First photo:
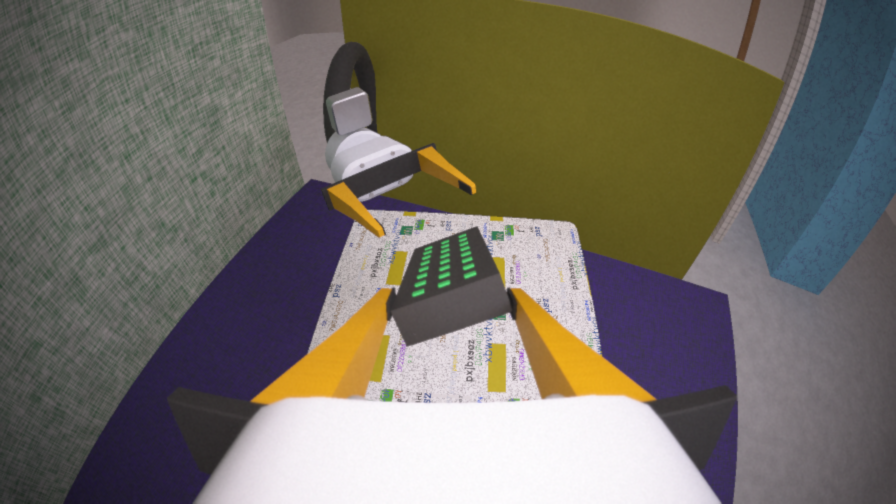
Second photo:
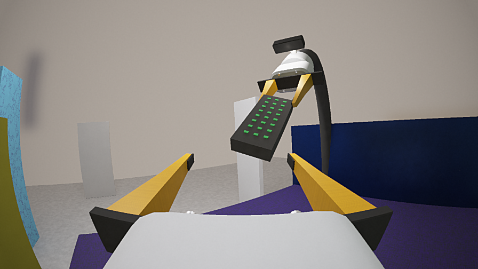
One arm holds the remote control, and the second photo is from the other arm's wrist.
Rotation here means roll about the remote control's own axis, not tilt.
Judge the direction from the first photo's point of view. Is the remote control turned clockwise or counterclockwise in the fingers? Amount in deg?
counterclockwise, 20 degrees
